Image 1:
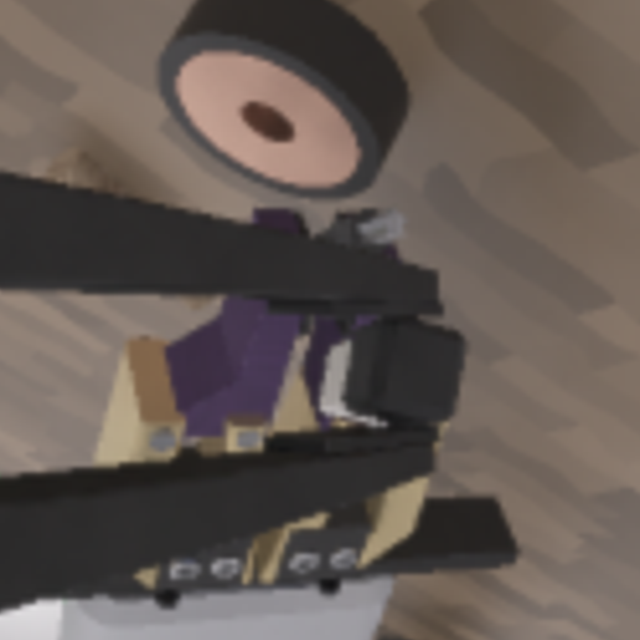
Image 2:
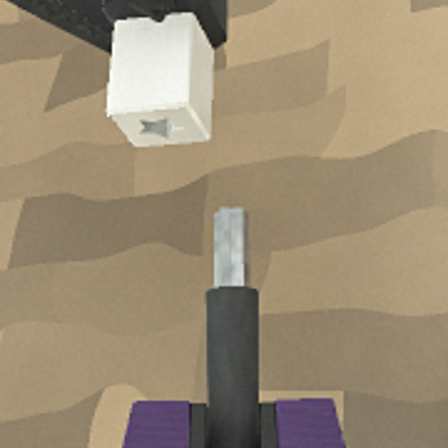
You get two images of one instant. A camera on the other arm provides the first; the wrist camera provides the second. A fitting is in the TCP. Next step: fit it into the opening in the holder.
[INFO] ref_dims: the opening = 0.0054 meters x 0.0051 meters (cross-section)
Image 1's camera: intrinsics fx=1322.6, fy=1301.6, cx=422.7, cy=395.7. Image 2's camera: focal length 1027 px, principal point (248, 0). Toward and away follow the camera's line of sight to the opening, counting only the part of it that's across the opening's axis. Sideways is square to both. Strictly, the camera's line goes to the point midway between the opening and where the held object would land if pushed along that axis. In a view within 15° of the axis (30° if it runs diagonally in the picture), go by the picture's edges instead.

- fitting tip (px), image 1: (395, 222)
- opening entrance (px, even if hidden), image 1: (354, 386)
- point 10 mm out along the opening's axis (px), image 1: (329, 392)
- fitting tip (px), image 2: (231, 211)
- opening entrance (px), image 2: (159, 128)
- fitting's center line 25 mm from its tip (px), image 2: (233, 420)
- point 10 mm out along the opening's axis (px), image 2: (153, 216)
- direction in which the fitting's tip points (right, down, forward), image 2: [-0.02, -0.88, 0.48]
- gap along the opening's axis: 0.3 mm
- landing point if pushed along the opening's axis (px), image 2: (231, 209)
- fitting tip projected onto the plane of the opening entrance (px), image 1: (396, 221)
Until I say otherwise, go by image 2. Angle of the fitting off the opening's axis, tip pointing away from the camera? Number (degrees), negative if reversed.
-3.4
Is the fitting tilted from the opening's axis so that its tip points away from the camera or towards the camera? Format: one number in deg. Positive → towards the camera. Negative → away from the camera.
3.4
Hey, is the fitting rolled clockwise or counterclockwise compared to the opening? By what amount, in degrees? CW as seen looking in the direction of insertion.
Unclear from this view: somewhere between 24.0° clockwise and 10.0° counterclockwise. I'd look again from closer, or from another side.
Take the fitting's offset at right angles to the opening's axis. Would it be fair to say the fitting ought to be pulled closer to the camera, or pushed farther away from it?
pulled
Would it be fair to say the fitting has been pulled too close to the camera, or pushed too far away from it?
pushed
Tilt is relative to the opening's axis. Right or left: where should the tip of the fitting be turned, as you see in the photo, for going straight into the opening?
right
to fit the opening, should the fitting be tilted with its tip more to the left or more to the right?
right
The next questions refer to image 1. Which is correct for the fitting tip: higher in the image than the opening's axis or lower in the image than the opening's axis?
higher
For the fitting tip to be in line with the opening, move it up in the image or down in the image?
down
